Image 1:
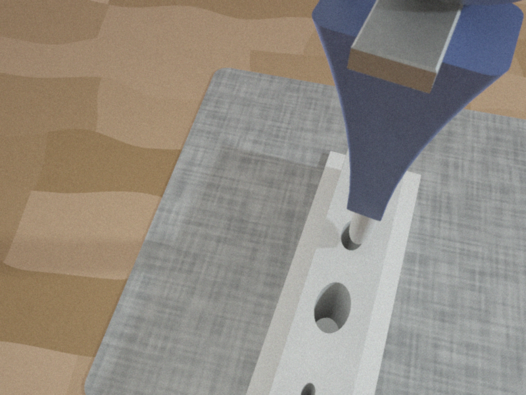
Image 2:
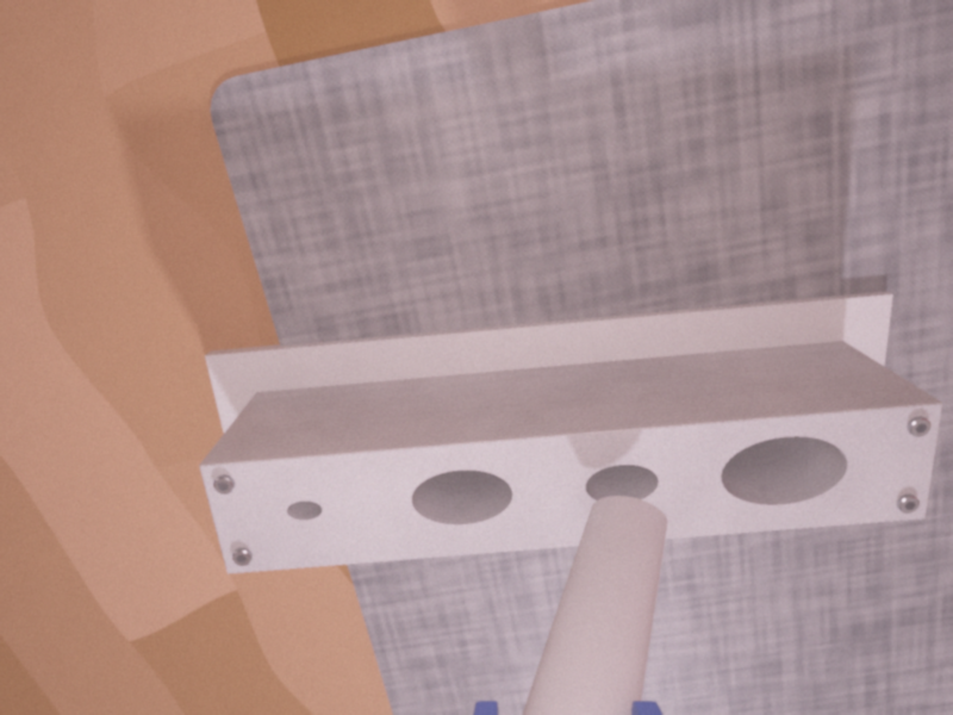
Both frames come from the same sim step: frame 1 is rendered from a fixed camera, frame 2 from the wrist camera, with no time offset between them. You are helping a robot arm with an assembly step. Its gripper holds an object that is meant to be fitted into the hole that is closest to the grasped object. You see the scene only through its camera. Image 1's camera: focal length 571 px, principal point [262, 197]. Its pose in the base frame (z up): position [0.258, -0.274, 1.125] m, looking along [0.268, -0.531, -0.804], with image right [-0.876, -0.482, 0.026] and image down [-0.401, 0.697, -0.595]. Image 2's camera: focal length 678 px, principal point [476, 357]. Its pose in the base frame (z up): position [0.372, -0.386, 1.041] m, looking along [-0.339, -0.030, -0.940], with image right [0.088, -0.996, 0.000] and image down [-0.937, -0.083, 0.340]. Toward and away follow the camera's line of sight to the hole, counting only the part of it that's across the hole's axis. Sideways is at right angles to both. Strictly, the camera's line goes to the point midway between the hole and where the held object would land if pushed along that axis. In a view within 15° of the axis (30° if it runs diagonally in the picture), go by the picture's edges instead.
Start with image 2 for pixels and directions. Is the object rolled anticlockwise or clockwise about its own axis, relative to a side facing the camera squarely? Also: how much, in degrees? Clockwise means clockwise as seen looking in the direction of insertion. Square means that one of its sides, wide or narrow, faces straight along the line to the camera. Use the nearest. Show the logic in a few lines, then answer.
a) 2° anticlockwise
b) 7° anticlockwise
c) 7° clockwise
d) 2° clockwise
Across its leading end, its midline runs from [597, 508] to [662, 520]
Square to the camera, that would run from [597, 504] to [661, 523]
So it's rolled about 7° anticlockwise
=> b

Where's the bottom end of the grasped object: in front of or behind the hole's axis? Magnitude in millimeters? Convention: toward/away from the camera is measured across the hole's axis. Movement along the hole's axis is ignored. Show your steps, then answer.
Image 2: leading end at [629, 514], hole at [621, 484]
Image 1: leading end at [362, 226], hole at [353, 234]
Let g be the gap along the axis, d the offset away from image 2's camera, and s the offset to the right in image 2
s ≈ -0.9 mm
In image 2 it looks 7.1 mm out along the axis: 0.54 g + 0.84 d = 7.1
In image 1 it looks 3.1 mm across the axis (right is positive): 0.96 d - 0.29 s = 3.1
Solving: g = 8.5 mm, d = 3.0 mm
=> 3.0 mm behind

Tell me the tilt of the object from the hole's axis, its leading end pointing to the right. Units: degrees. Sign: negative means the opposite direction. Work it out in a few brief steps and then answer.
Leading end at [629, 514]
50 mm back along its center line: [591, 670]
If it were straight, that would be at [690, 675]
The difference has a component of 91.5 px to the left
At about 5.72 px/mm, that's 91.5 / 5.72 = 16.0 mm
Its rear end leans asin(16.0 / 50) = 19° that way, so its leading end points to the right
=> 19

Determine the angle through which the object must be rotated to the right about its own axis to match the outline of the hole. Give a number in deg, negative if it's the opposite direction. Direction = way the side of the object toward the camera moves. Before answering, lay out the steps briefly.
Across its leading end, its midline runs from [597, 508] to [662, 520]
Matched to the hole, that would run from [597, 510] to [662, 517]
So it's rolled about 5° to the right
=> -5

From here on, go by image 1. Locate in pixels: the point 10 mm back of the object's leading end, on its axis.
[364, 221]

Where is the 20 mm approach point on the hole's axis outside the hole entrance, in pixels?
[359, 211]

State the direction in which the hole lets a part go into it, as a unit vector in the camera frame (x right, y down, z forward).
[-0.03, 0.59, 0.80]

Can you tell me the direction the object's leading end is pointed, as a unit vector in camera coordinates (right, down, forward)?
[0.08, 0.31, 0.95]

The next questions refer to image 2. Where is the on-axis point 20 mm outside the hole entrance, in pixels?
[639, 530]

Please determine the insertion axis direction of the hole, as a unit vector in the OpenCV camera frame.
[0.00, -0.34, 0.94]

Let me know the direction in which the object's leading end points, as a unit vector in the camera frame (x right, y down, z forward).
[0.33, -0.35, 0.87]

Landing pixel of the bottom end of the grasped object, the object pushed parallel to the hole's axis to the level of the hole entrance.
[622, 495]

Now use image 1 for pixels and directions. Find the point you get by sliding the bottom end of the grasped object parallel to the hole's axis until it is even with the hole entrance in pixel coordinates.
[359, 236]

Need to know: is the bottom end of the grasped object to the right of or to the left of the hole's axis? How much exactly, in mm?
3.1 mm right

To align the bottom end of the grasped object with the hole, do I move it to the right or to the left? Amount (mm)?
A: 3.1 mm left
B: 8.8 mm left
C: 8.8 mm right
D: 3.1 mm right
A

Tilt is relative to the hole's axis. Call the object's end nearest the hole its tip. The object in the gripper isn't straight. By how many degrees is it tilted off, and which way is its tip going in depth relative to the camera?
19°, tip away from the camera

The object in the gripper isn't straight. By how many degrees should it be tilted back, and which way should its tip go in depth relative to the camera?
19°, tip toward the camera
